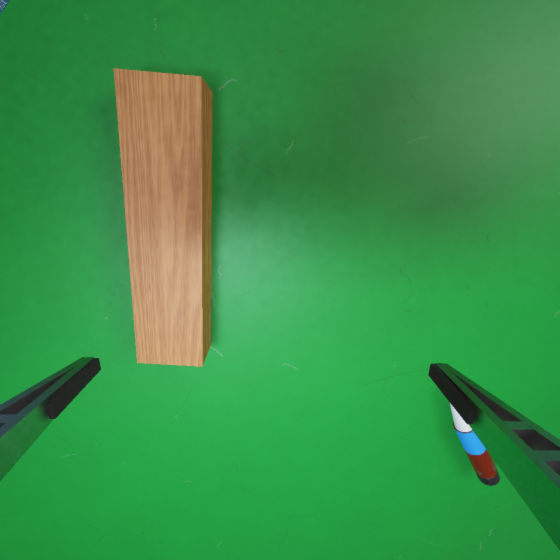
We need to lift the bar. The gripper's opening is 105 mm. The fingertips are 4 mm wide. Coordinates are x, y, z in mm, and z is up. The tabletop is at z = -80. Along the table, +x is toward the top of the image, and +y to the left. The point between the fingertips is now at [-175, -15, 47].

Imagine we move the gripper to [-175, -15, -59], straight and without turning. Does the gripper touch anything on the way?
Yes
